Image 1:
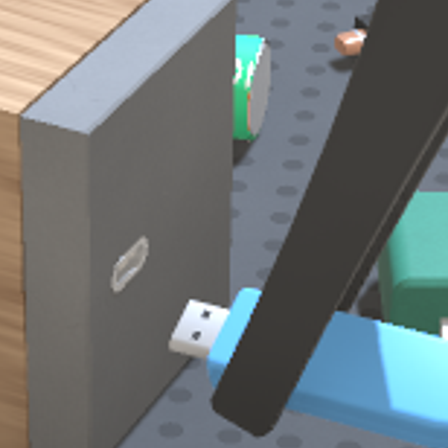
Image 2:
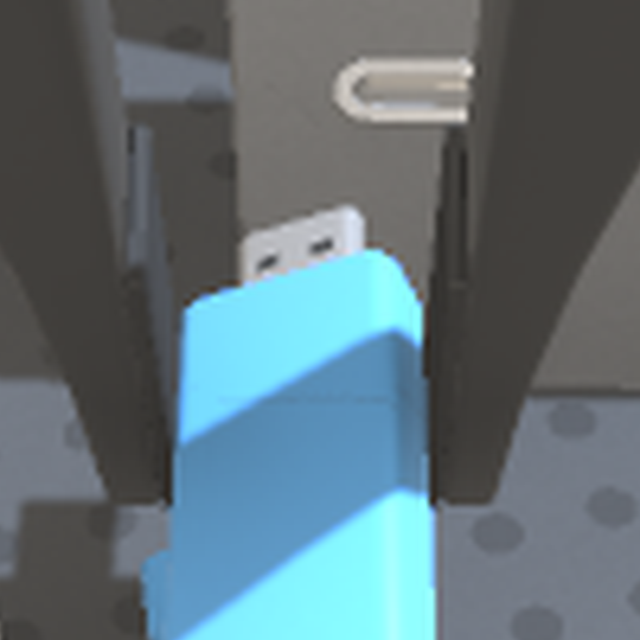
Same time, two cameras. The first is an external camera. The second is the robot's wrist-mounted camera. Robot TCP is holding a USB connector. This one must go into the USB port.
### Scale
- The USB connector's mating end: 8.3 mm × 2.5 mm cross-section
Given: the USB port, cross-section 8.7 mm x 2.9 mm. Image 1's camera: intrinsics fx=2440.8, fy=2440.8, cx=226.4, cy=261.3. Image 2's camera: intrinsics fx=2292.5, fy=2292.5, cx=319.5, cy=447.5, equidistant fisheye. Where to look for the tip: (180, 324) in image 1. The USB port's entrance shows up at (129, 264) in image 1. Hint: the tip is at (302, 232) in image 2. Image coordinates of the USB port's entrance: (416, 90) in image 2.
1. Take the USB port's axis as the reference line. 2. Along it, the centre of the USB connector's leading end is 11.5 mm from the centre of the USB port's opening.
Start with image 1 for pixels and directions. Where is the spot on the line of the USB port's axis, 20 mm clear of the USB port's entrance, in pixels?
(258, 300)

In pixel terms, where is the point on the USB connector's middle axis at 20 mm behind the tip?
(314, 360)

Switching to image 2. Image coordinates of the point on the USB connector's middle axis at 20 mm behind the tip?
(300, 468)

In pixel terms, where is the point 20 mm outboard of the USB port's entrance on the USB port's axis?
(416, 301)

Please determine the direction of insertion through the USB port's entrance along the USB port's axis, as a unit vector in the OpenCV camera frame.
[0.03, -0.75, 0.66]

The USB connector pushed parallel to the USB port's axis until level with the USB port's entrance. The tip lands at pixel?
(308, 115)

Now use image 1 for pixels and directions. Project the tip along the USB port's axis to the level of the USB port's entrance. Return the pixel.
(106, 303)

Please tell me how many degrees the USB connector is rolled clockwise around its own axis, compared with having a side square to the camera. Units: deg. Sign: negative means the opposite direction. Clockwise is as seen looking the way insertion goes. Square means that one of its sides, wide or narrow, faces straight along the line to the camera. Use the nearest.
32

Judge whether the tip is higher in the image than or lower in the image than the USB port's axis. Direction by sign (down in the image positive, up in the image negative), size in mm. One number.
6.2

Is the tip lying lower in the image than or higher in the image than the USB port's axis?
Lower

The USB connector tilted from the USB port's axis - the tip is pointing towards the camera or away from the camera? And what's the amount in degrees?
1° towards

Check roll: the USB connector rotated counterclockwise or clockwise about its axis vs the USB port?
Counterclockwise

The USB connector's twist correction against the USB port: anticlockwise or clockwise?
The twist correction is clockwise.

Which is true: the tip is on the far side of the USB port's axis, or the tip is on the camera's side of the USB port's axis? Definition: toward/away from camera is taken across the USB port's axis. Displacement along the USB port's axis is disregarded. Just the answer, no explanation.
Camera's side

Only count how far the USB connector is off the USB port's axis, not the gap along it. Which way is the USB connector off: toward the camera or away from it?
Toward the camera, 4.5 mm.

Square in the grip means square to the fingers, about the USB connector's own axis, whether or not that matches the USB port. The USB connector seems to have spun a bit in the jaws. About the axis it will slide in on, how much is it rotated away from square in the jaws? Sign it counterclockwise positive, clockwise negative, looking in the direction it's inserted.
22°

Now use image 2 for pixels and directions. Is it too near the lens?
No

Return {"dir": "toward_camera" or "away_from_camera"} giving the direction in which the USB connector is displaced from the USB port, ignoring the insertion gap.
{"dir": "away_from_camera"}

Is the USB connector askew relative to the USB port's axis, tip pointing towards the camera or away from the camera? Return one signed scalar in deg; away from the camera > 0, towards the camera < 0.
0

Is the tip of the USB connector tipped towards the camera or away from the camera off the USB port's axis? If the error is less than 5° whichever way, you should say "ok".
ok
